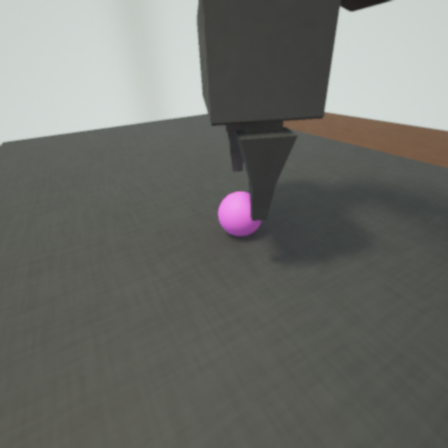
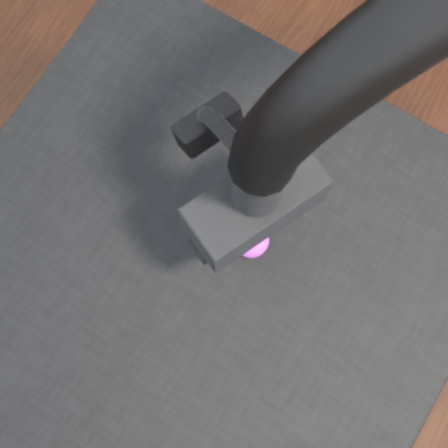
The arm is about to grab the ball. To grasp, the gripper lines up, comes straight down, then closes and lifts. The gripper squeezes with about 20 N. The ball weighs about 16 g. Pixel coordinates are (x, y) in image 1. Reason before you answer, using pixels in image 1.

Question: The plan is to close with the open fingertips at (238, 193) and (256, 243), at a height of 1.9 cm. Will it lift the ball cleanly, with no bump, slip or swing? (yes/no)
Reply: Way in: clear.
The fingers overlap it by 1.8 cm from their tips.
Width at the pads: 3.6 cm
Once gripped, the pads press on it about 10° from head-on.
Weight: about 16 g
Center of mass: (240, 214), 0.5 cm horizontally from the middle of where it's gripped
The pads can hold that.
Answer: yes
